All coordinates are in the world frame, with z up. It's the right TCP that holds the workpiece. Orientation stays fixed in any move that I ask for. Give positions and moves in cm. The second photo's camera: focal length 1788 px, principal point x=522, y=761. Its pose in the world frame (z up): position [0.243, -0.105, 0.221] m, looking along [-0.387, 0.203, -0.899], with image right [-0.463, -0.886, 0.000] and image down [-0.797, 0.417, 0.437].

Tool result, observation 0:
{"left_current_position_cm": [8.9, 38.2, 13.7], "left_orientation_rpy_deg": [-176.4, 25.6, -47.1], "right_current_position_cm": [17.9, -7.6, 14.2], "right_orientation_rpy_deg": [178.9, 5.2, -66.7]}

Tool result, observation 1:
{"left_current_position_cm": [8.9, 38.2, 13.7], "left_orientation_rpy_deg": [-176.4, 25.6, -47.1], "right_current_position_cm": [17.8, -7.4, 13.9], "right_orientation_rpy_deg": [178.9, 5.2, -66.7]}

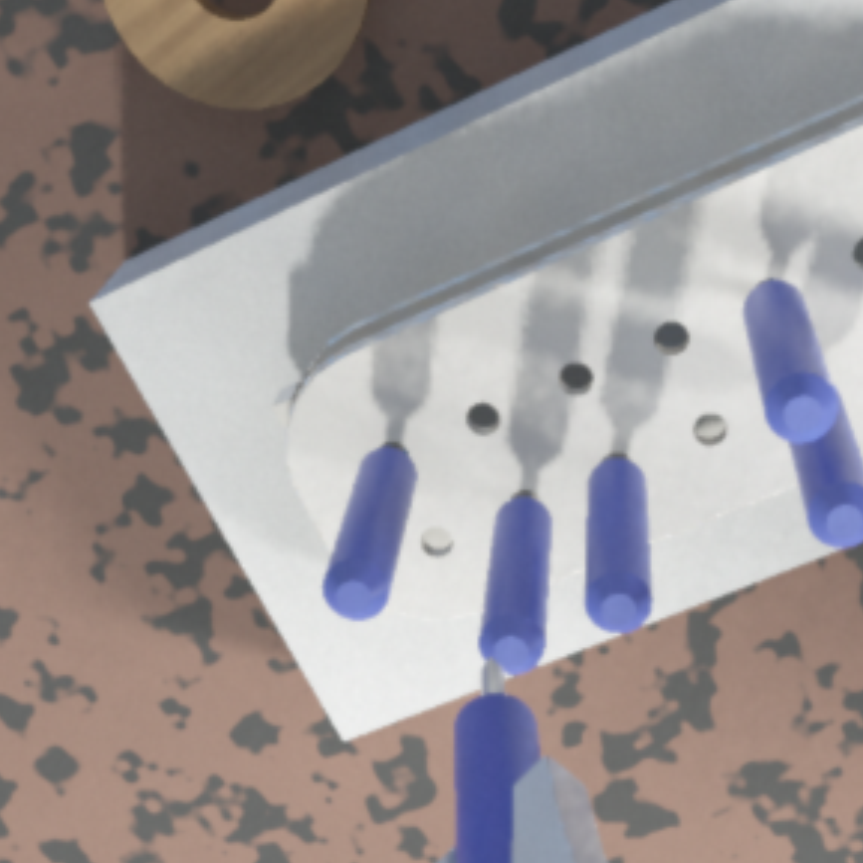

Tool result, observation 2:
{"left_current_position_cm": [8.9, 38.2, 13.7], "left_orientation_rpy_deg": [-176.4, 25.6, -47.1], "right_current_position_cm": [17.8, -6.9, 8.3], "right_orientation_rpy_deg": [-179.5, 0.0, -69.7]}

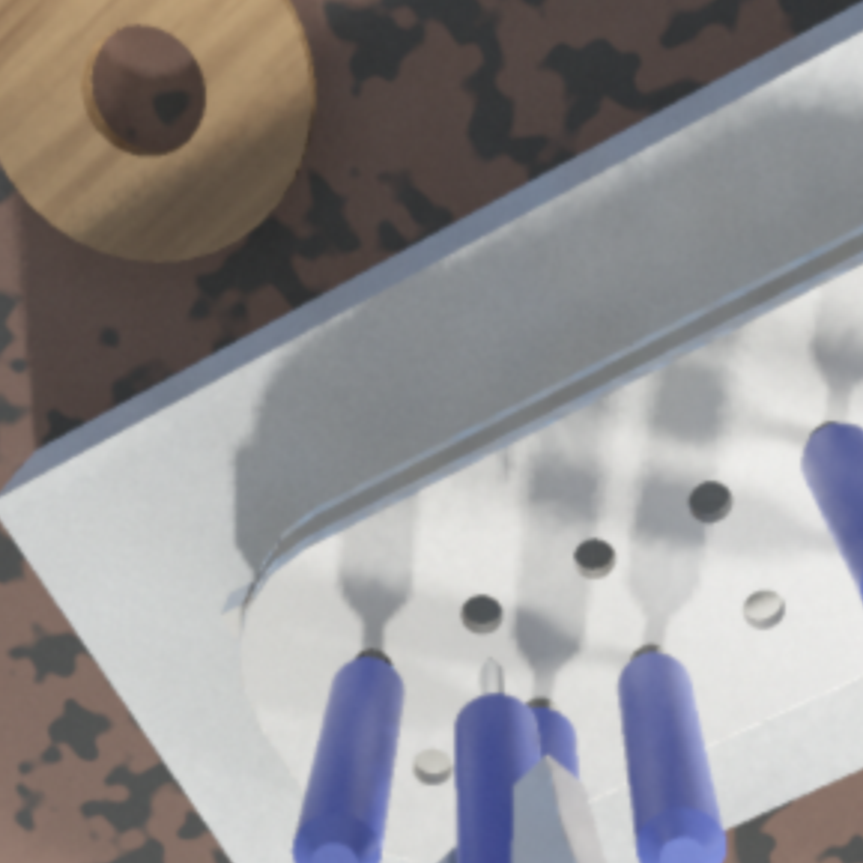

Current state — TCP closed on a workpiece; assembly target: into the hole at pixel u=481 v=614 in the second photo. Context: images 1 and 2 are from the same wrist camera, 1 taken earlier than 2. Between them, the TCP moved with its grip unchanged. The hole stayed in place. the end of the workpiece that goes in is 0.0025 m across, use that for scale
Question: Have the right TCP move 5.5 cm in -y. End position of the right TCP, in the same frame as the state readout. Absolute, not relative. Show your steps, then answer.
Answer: Now at [17.8, -6.9, 8.3]
Move by [0.0, -5.5, 0.0]
x: 17.8 + 0.0 = 17.8
y: -6.9 - 5.5 = -12.4
z: 8.3 + 0.0 = 8.3
=> [17.8, -12.4, 8.3]
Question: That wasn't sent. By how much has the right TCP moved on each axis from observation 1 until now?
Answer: [0.0, 0.5, -5.6]
